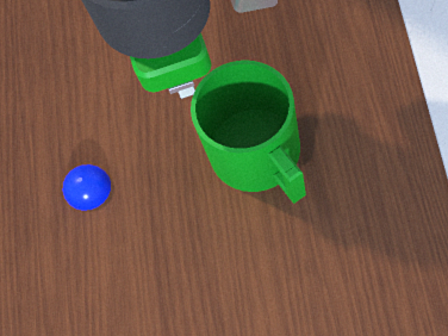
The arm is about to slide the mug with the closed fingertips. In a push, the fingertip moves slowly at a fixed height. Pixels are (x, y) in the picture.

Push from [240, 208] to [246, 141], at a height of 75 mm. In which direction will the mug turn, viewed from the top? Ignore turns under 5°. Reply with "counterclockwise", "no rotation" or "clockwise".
no rotation

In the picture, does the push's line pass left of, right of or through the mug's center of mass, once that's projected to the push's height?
Through it

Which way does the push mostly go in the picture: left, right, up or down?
up
